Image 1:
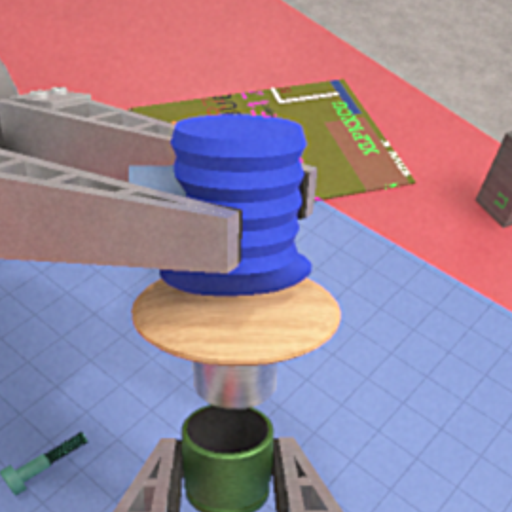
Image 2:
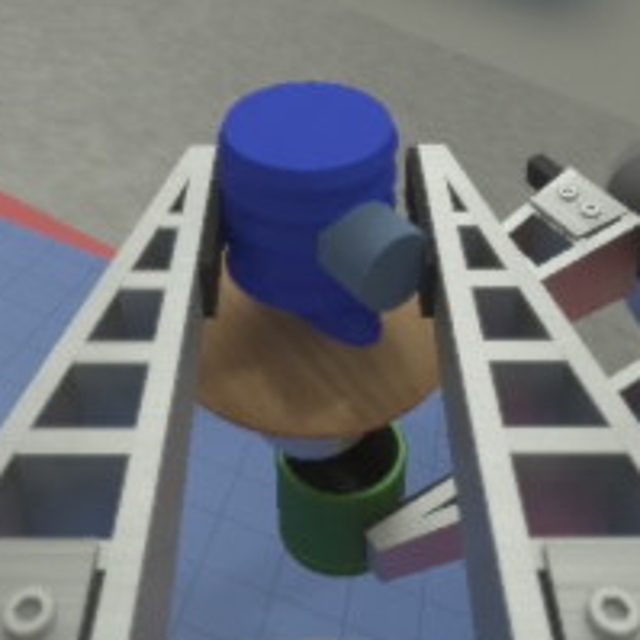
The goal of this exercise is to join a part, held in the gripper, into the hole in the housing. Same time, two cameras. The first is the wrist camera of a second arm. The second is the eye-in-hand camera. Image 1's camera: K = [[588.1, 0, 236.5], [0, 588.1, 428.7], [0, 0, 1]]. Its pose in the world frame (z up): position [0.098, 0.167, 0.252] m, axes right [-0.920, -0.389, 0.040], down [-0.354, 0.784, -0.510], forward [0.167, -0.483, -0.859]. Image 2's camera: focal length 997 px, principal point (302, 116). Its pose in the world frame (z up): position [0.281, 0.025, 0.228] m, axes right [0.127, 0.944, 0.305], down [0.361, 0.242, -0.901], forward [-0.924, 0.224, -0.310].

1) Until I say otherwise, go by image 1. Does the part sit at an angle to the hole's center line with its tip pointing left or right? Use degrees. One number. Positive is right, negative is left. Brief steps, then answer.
Tip at (234, 386)
50 mm back along its center line: (237, 194)
If it were straight, that would be at (237, 194)
The difference has a component of 0.0 px left
At about 4.57 px/mm, that's 0.0 / 4.57 = 0.0 mm
Its back end leans asin(0.0 / 50) = 0° that way
Final answer: 0
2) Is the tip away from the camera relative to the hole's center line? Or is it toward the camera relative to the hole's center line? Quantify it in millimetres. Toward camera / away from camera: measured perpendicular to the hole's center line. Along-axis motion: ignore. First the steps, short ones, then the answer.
Image 1: tip at (234, 386), hole at (227, 427)
Image 2: tip at (311, 412), hole at (340, 445)
Let g be the gap along the axis, d the offset away from image 1's camera, and s the offset to the right in image 1
s ≈ 1.9 mm
In image 1 it looks 11.2 mm out along the axis: 0.8 g + 0.6 d = 11.2
In image 2 it looks 5.7 mm out along the axis: 0.65 g - 0.39 d + 0.65 s = 5.7
Solving: g = 10.0 mm, d = 5.3 mm
Final answer: Away, 5.3 mm
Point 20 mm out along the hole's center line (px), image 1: (227, 364)
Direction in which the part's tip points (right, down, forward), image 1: [-0.01, 0.80, 0.61]
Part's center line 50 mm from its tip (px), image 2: (308, 194)
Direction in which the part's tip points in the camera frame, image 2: [0.01, 0.86, 0.52]
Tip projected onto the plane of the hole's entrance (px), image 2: (311, 449)
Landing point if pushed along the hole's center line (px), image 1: (234, 416)
